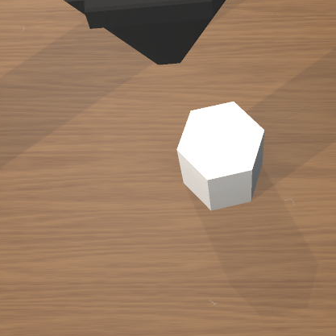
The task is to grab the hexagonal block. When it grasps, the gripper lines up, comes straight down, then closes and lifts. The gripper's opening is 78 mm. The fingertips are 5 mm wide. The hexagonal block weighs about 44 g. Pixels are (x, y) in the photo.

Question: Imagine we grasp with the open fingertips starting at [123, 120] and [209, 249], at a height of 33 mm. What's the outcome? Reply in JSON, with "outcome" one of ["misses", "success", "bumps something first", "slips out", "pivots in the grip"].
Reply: {"outcome": "misses"}
